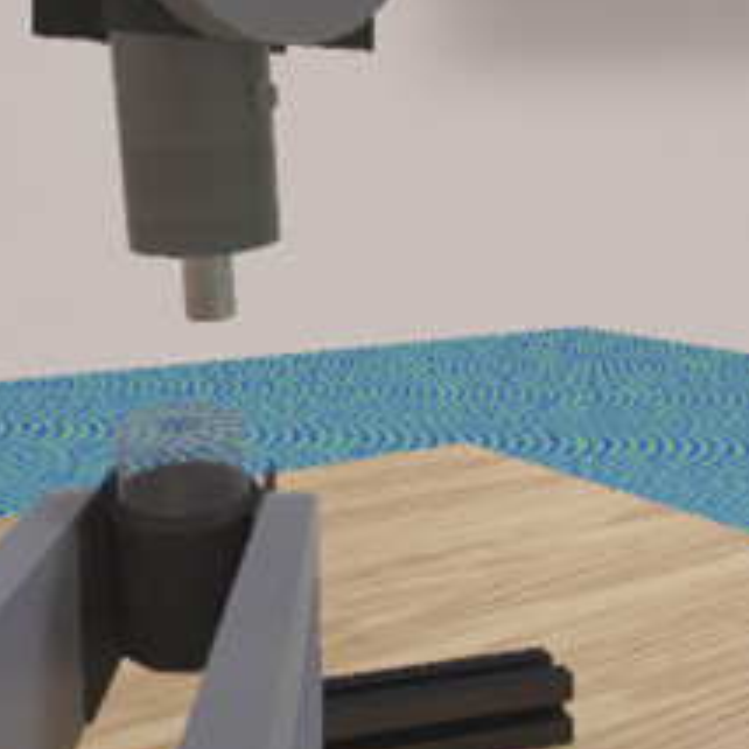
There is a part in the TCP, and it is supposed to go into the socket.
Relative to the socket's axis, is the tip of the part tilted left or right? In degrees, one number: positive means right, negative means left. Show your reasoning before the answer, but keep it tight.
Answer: Tip at (211, 315)
20 mm back along its center line: (191, 60)
If it were straight, that would be at (199, 60)
The difference has a component of 8.0 px left
At about 13.42 px/mm, that's 8.0 / 13.42 = 0.6 mm
Its tail end leans asin(0.6 / 20) = 2° that way, so its tip points right
Answer: +2

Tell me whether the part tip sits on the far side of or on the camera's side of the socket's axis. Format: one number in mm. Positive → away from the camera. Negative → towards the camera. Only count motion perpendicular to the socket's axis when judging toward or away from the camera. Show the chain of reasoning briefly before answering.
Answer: Tip at (211, 315), socket at (180, 425)
Gap along the axis ≈ 17.9 mm
Pushed straight in, it lands at (220, 523)
Its miss has a component of 100.1 px towards the camera
Scale that way ≈ 4.38 px/mm
Offset = 100.1 / 4.38 = 22.9 mm
Answer: -22.9

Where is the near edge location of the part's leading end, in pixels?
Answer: (212, 322)

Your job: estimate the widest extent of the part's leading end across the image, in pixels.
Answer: 50 px

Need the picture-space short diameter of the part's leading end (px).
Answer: 13 px

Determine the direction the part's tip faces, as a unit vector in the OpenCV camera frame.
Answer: [0.04, 0.98, 0.22]
